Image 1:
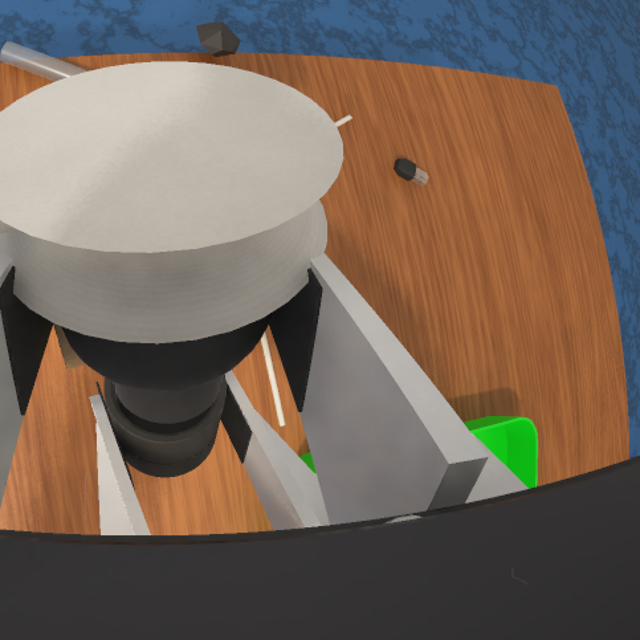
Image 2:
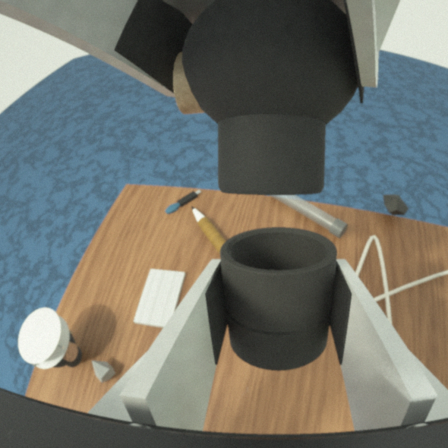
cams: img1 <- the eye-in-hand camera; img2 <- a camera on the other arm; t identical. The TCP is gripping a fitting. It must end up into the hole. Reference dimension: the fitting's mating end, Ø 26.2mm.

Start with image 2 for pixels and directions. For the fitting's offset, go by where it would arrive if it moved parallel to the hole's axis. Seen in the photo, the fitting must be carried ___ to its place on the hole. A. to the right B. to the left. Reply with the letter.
A

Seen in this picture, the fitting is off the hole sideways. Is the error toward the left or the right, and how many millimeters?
Toward the left, 2 mm

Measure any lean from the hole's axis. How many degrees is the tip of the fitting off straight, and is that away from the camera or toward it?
8°, toward the camera

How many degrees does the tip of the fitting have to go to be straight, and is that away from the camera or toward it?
8°, away from the camera

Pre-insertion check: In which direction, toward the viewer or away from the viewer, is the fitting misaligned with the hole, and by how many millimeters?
Toward the viewer, 7 mm

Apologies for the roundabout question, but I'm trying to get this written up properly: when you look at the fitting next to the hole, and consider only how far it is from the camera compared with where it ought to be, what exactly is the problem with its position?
It's too close to the camera

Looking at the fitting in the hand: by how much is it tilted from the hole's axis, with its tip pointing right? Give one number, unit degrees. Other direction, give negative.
-1

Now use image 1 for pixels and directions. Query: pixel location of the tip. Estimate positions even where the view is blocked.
[168, 379]

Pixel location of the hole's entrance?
[165, 385]

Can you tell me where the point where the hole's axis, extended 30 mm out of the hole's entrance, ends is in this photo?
[165, 327]

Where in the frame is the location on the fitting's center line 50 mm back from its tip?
[158, 212]

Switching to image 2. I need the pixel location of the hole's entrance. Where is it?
[278, 246]

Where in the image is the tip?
[271, 190]

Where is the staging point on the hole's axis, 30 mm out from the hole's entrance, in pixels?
[278, 141]

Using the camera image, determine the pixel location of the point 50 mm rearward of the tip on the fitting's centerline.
[273, 8]

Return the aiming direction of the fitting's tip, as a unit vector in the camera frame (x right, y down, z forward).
[-0.01, 0.94, 0.34]

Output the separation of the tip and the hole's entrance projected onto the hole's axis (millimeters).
18 mm

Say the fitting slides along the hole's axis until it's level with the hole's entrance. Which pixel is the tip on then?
[271, 256]

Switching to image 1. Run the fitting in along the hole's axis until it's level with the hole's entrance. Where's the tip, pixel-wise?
[167, 408]

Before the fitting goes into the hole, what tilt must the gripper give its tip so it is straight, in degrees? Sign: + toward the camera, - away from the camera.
-8°

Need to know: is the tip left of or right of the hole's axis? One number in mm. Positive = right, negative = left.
+1

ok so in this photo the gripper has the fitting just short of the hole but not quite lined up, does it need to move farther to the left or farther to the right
farther to the left
